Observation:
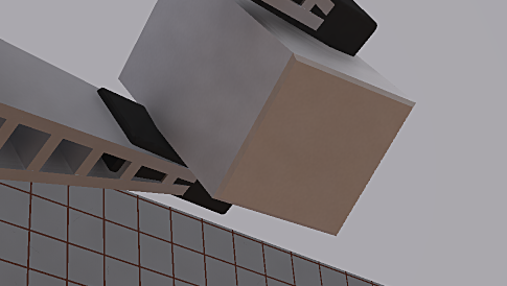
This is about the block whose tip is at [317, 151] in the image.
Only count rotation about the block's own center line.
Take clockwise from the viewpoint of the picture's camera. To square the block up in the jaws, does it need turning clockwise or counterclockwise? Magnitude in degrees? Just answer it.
8° clockwise
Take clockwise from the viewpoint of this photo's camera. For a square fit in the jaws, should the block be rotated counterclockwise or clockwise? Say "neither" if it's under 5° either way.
Clockwise
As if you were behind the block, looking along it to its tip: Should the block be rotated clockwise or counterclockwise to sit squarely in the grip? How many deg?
8° counterclockwise
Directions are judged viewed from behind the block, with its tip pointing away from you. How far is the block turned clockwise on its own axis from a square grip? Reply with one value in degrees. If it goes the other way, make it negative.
8
